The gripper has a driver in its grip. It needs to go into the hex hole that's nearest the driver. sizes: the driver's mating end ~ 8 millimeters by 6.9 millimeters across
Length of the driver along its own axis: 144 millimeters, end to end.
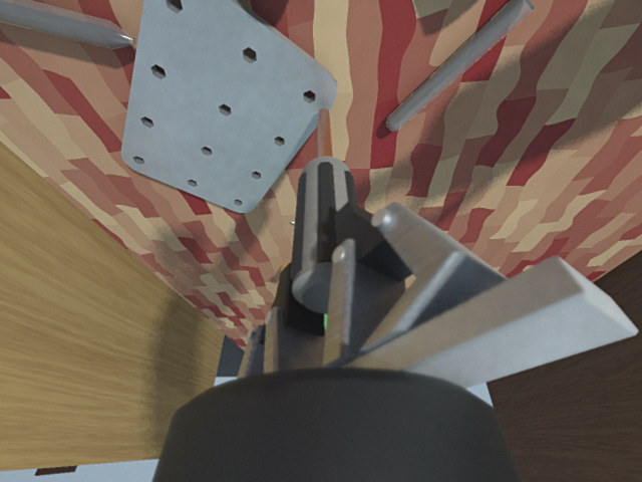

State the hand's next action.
Swing the driver's rear end 9° away from the camera, pivoting on its leading end. Shift the driver 0.98 cm left and 0.80 cm toward the camera. Then slide it straight in.
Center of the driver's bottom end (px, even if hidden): (323, 113)
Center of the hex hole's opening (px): (309, 97)
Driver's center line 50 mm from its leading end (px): (324, 149)
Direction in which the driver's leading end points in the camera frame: [-0.01, -0.71, 0.70]
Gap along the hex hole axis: 0.46 cm
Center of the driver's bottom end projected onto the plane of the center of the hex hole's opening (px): (323, 109)
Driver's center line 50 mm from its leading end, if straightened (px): (323, 162)
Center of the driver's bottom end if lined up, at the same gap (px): (309, 100)
